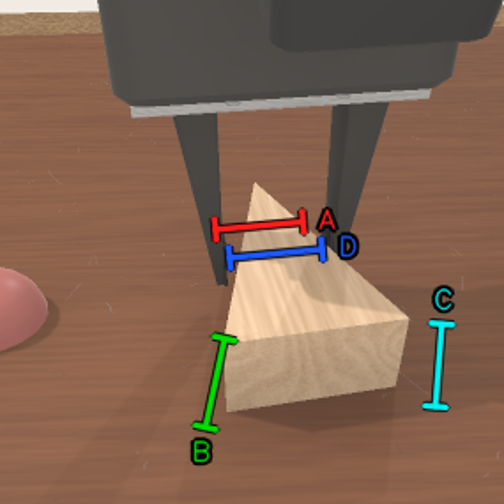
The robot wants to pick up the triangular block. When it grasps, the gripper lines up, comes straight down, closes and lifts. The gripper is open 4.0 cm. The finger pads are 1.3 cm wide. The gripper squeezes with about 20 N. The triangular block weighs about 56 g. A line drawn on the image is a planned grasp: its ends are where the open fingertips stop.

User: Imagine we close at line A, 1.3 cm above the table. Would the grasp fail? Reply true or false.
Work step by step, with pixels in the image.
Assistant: Open fingertips: (215, 229) and (303, 221)
Way in: clear.
The fingers overlap it by 1.8 cm from their tips.
Width at the pads: 0.8 cm
Once gripped, the pads press on it about 15° from head-on.
Weight: about 56 g
Center of mass: (290, 302), 5.9 cm horizontally from the middle of where it's gripped
The pads can hold that.
Answer: false
